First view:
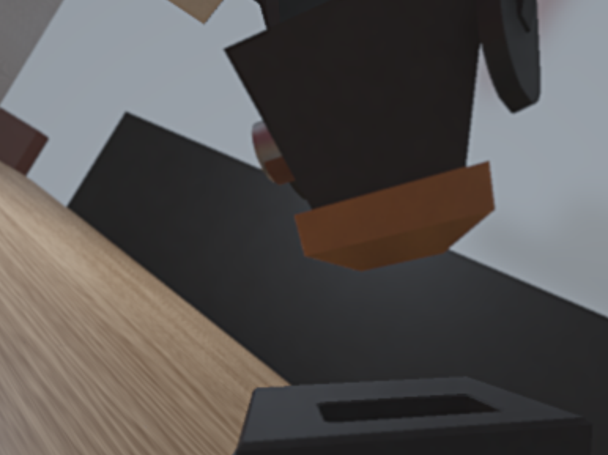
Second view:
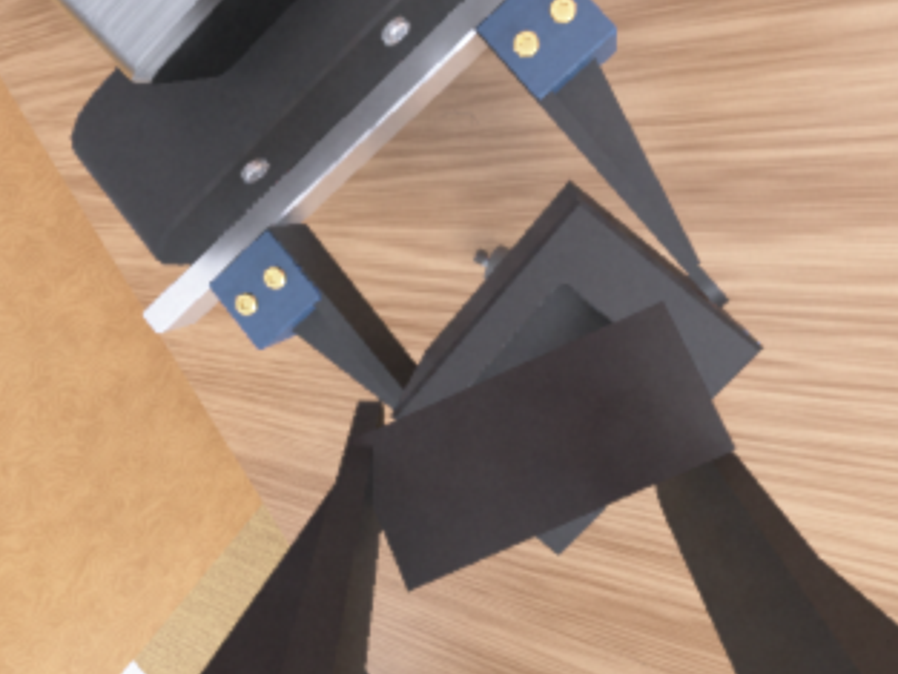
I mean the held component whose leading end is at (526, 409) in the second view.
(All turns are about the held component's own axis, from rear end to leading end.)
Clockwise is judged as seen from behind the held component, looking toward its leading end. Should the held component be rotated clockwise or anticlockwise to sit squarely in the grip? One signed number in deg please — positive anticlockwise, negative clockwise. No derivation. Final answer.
-24

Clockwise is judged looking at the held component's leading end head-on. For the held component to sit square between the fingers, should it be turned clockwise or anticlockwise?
anticlockwise

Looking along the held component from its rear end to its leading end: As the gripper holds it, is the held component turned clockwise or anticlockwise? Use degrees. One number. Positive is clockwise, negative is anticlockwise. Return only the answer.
-24

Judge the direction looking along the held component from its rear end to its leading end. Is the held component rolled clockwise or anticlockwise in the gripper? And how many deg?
anticlockwise, 24°
